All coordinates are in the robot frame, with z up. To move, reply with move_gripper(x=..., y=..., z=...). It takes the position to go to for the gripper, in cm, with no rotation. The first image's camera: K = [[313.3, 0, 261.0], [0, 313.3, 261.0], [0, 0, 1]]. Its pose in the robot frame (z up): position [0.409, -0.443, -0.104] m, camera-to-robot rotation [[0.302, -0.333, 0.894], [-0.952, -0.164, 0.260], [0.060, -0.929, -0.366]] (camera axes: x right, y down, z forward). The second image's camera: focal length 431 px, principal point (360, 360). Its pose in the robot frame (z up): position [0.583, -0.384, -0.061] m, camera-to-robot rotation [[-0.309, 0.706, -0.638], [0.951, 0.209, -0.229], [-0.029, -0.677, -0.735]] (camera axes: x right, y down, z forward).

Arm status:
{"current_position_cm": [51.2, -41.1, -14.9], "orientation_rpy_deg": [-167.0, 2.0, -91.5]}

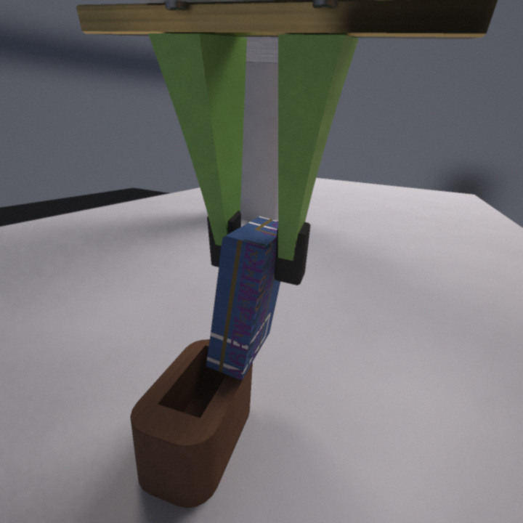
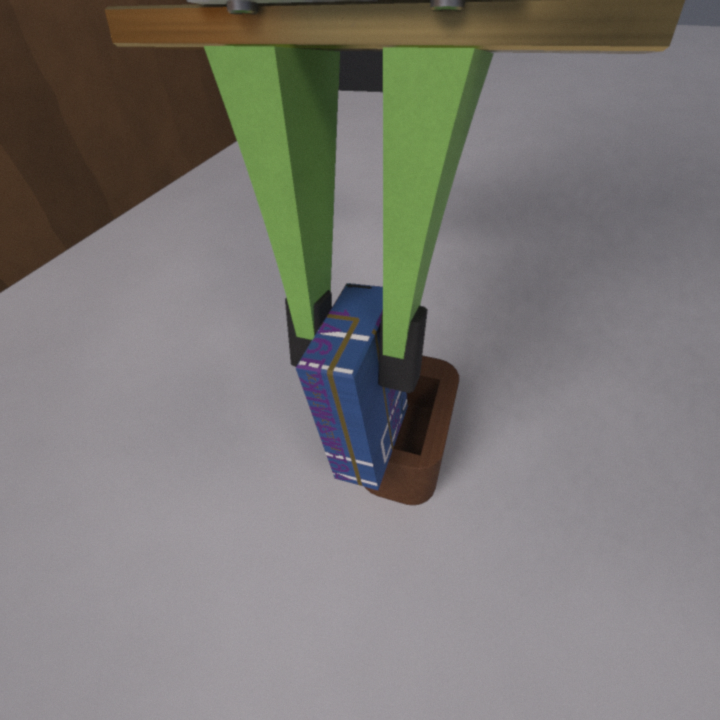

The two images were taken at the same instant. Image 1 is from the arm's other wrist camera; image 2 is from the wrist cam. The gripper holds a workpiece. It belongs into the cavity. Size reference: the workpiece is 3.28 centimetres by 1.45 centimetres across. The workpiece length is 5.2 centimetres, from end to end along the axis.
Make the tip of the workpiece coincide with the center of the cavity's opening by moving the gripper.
move_gripper(x=49.4, y=-40.3, z=-15.1)
